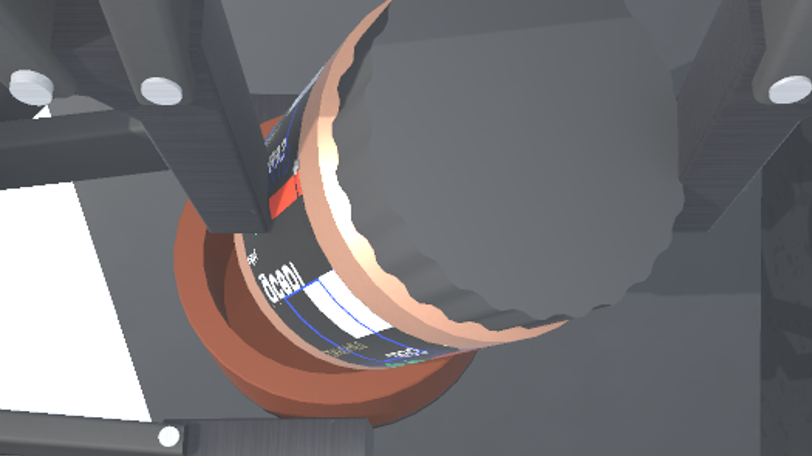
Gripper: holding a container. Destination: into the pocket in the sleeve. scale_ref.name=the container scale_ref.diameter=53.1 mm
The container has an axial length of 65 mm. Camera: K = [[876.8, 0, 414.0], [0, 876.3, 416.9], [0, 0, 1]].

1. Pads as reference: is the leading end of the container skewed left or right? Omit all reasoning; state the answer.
left
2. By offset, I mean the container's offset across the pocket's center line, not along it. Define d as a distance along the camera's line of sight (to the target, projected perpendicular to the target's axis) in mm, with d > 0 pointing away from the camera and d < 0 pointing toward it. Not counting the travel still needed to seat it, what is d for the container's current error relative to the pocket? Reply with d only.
-5.0
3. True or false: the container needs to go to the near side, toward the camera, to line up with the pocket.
False
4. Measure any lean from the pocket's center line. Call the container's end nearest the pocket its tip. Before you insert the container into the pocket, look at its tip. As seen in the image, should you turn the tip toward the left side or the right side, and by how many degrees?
The right side, 22.5 degrees
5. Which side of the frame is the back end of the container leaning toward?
Right
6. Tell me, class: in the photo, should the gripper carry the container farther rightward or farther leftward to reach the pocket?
It should carry it farther leftward.
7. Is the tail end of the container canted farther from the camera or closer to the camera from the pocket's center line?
closer
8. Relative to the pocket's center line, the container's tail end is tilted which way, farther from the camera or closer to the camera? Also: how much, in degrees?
closer, 16.9 degrees
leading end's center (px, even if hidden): (362, 239)
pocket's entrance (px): (336, 246)
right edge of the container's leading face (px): (468, 229)
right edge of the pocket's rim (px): (467, 224)
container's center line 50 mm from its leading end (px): (484, 165)
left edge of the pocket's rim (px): (204, 268)
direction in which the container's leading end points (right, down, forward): [-0.42, 0.03, 0.91]
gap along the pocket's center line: 11.6 mm
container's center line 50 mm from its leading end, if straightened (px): (340, 84)
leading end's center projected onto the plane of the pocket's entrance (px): (365, 263)
